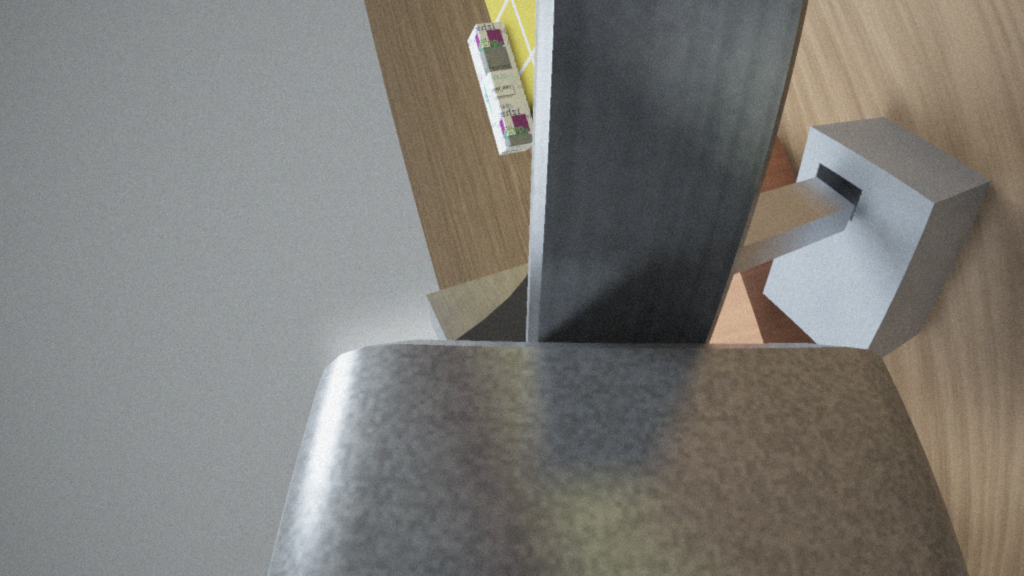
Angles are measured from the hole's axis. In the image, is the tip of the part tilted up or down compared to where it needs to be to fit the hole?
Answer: up
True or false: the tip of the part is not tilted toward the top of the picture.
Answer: False
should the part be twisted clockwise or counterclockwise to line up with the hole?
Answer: counterclockwise
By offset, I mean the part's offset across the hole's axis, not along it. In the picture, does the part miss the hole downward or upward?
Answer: It misses downward in the picture.
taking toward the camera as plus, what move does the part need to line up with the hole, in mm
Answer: -2.4 mm
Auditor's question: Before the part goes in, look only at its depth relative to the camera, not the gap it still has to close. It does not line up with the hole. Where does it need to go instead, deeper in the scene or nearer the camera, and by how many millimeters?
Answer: Deeper in the scene, 2.4 mm
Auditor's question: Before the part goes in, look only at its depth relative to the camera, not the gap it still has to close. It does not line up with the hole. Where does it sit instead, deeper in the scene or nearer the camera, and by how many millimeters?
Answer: Nearer the camera, 2.4 mm
